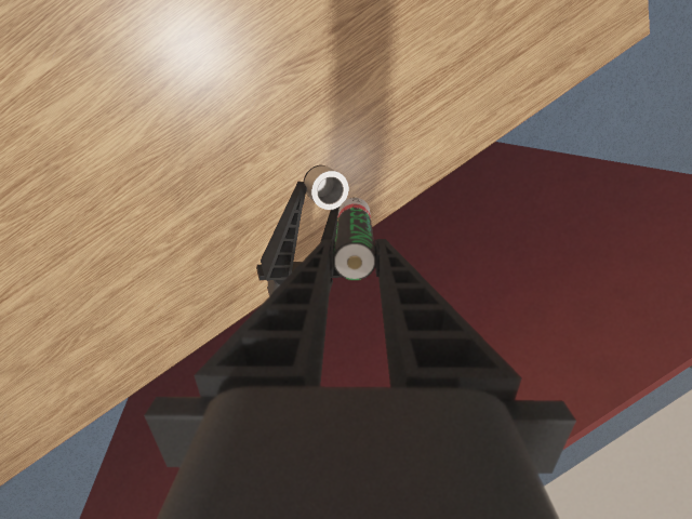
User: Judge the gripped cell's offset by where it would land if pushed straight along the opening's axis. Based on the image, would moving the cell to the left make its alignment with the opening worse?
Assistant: Yes

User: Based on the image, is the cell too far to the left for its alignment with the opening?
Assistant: Yes

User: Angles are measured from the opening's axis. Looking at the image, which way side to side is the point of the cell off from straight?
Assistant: Right

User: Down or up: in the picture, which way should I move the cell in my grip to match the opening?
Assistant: down

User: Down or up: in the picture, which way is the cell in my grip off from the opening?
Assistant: up

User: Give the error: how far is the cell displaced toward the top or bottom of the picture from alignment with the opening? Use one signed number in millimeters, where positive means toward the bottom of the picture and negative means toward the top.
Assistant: -4 mm
